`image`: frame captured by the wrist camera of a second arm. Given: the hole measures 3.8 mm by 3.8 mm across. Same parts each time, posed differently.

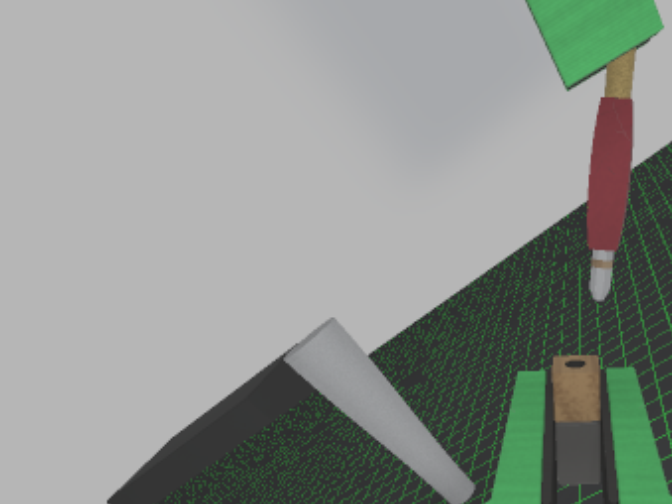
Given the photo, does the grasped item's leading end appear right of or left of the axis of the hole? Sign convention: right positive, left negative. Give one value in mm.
4.4
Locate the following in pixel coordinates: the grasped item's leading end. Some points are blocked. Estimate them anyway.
(598, 299)
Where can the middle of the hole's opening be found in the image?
(575, 363)

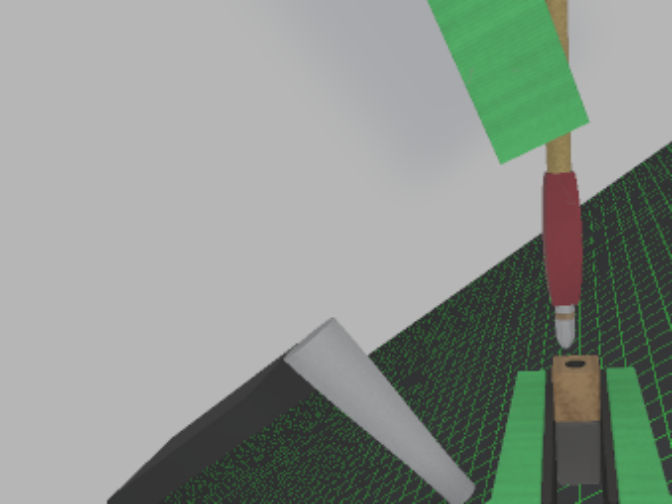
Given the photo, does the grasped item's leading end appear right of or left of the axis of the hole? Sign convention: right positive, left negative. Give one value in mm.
-1.7
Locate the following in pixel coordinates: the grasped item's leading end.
(565, 346)
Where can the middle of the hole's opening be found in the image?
(575, 363)

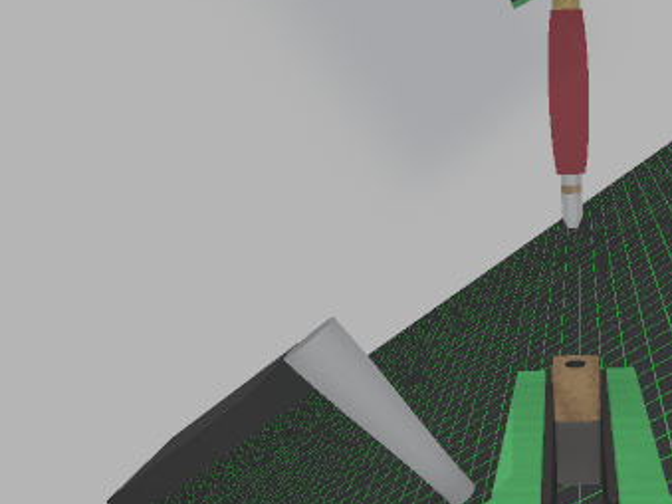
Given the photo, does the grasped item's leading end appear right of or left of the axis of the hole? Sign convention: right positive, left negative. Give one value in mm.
0.2
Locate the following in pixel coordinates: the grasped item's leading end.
(572, 227)
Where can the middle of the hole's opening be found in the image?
(575, 363)

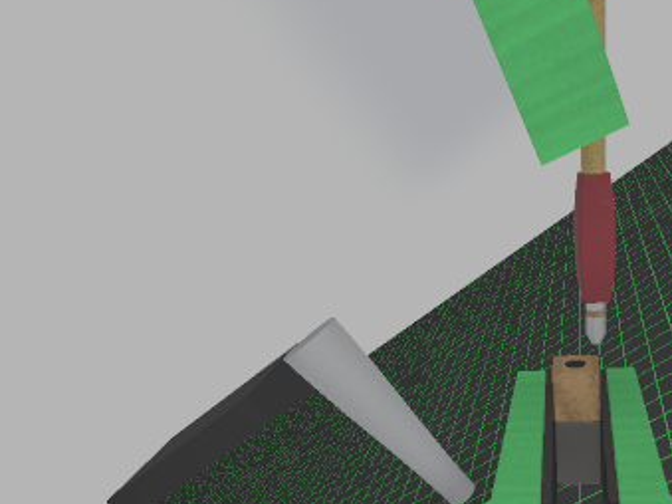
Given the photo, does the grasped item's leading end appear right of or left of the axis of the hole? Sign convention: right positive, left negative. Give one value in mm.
3.9
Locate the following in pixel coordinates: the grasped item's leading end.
(595, 343)
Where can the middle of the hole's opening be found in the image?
(575, 363)

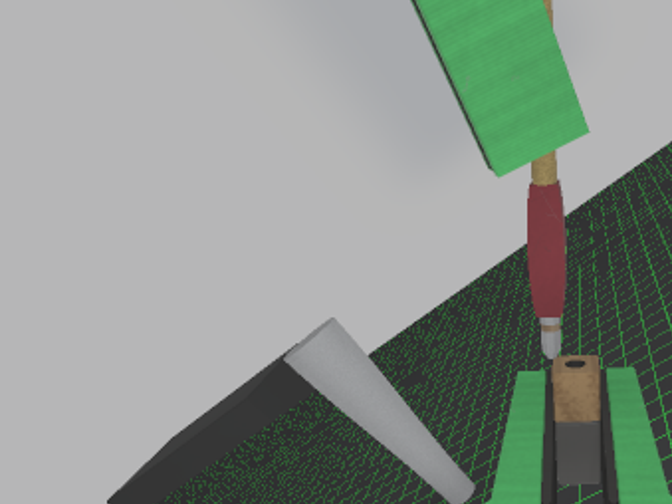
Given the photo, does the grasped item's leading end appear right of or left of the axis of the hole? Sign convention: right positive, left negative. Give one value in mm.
-4.3
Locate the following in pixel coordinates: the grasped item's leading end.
(551, 357)
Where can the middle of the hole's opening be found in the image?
(575, 363)

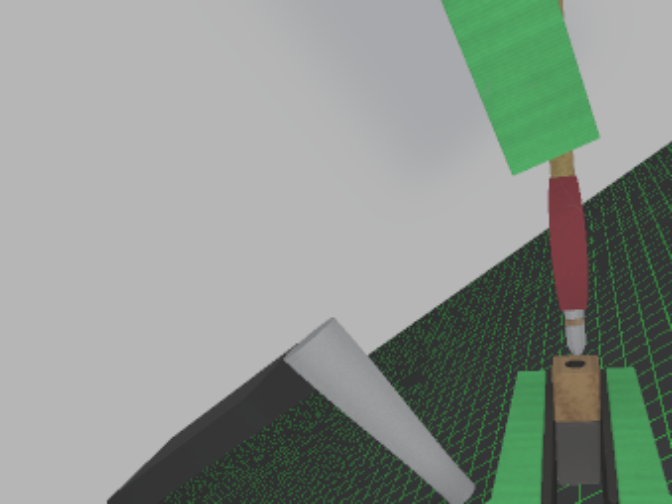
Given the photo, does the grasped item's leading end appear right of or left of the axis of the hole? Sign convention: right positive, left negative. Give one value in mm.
0.4
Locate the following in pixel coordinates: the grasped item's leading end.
(577, 353)
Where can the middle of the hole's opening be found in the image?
(575, 363)

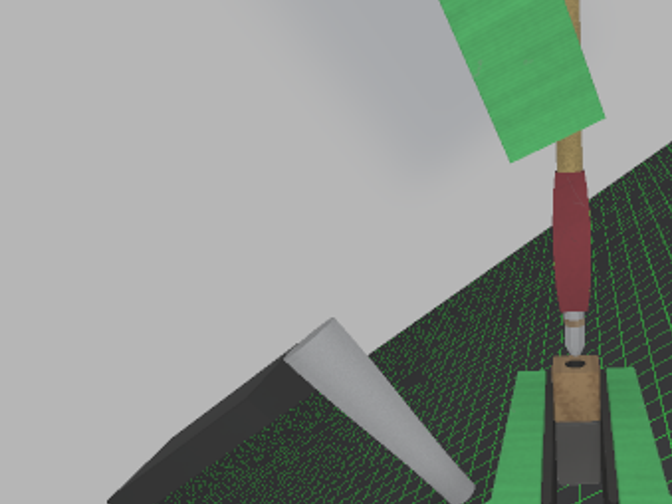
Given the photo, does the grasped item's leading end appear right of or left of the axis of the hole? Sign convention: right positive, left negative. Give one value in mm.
0.0
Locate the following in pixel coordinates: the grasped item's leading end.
(575, 354)
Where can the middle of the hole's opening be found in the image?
(575, 363)

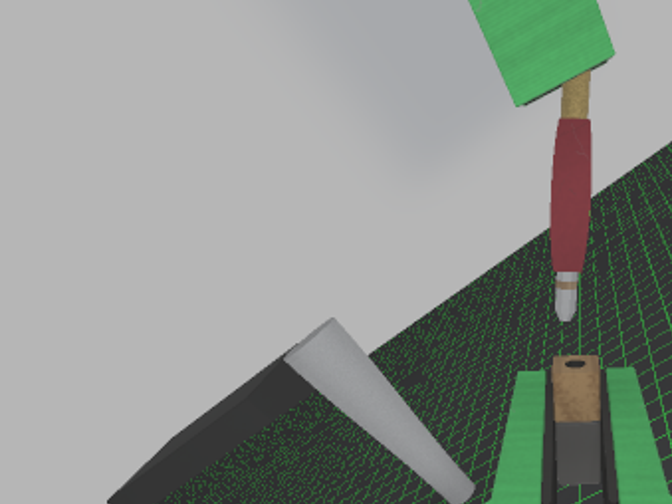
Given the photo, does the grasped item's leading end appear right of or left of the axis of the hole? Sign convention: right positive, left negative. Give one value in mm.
-1.6
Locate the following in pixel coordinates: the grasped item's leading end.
(564, 320)
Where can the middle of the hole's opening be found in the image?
(575, 363)
